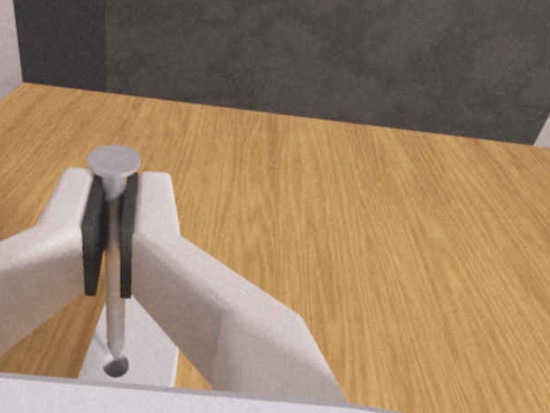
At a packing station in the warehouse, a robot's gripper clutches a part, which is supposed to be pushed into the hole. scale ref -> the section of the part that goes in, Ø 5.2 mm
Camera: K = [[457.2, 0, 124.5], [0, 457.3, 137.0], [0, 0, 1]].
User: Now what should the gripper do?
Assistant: It's lined up and straight, so guide it straight in.

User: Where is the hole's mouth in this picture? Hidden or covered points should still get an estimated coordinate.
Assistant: (115, 364)

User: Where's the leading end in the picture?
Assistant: (116, 359)

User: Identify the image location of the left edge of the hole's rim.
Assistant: (102, 365)

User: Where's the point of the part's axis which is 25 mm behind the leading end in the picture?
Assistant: (115, 303)

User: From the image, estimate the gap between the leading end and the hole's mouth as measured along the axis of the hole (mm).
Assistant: 2.5

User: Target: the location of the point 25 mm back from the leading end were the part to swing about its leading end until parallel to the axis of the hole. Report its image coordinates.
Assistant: (115, 302)

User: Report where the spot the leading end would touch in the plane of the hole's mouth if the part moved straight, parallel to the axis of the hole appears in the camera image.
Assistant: (116, 364)
